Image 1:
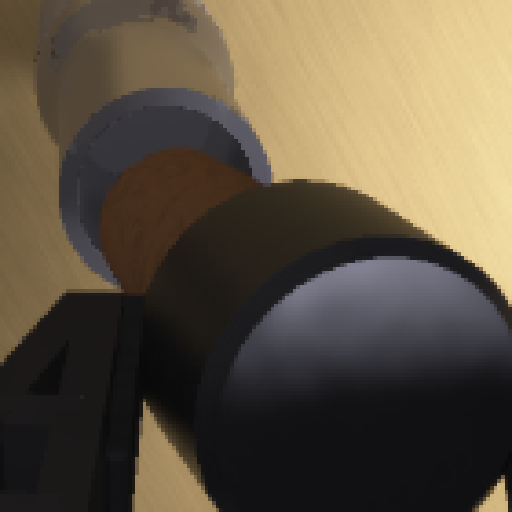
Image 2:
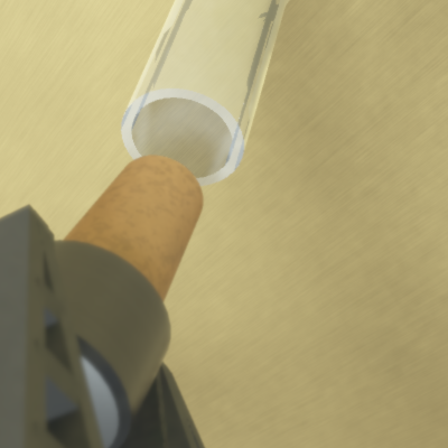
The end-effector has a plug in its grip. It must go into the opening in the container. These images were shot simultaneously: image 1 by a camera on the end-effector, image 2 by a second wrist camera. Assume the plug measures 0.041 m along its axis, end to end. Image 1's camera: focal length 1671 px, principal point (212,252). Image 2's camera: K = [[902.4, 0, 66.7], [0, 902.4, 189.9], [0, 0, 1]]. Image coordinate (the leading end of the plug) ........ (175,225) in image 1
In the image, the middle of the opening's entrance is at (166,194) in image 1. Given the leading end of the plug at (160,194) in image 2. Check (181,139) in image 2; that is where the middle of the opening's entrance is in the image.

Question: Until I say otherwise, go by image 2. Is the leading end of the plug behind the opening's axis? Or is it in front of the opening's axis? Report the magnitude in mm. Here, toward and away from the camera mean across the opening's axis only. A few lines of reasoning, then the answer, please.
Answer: Image 2: tip at (160,194), opening at (181,139)
Image 1: tip at (175,225), opening at (166,194)
Let g be the gap along the axis, d the offset away from image 2's camera, and s the offset to the right in image 2
s ≈ -0.2 mm
In image 2 it looks 8.1 mm out along the axis: 0.66 g + 0.75 d = 8.1
In image 1 it looks 2.6 mm out along the axis: 0.23 g - 0.83 d + 0.51 s = 2.6
Solving: g = 12.1 mm, d = 0.1 mm
Answer: Behind, 0.1 mm

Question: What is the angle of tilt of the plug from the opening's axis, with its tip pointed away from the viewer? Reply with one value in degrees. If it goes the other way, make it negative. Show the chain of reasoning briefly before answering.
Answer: Tip at (160,194)
20 mm back along its center line: (108,277)
If it were straight, that would be at (120,303)
The difference has a component of 16.7 px toward the viewer
At about 5.11 px/mm, that's 16.7 / 5.11 = 3.3 mm
Its back end leans asin(3.3 / 20) = 9° that way, so its tip points away from the viewer
Answer: 9

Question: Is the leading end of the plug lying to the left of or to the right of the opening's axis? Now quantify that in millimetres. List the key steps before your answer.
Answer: Tip at (160,194), opening at (181,139)
Gap along the axis ≈ 12.1 mm
Pushed straight in, it lands at (180,139)
Its miss has a component of 1.1 px to the left
Scale that way ≈ 6.85 px/mm
Offset = 1.1 / 6.85 = 0.2 mm
Answer: Left, 0.2 mm

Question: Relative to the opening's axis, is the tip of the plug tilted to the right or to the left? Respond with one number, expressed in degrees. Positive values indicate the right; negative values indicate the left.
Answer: 7

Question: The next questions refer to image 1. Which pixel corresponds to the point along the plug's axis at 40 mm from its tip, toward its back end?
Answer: (365,407)

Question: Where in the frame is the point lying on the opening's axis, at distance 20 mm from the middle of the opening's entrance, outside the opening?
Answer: (183,254)

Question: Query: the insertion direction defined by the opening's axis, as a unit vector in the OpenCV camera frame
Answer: [-0.09, -0.25, 0.96]

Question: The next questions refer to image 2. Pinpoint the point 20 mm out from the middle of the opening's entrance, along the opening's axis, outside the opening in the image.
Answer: (146,234)

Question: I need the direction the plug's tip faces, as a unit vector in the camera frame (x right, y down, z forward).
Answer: [0.39, -0.50, 0.77]

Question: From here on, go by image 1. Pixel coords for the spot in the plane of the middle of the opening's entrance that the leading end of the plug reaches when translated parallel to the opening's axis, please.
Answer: (166,191)

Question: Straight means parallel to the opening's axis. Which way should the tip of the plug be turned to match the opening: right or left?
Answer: Right

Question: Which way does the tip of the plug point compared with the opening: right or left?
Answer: Left

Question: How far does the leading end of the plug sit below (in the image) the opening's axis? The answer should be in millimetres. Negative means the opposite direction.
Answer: -0.2

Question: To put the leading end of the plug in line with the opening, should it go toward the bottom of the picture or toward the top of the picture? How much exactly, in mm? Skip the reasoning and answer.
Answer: Down, 0.2 mm
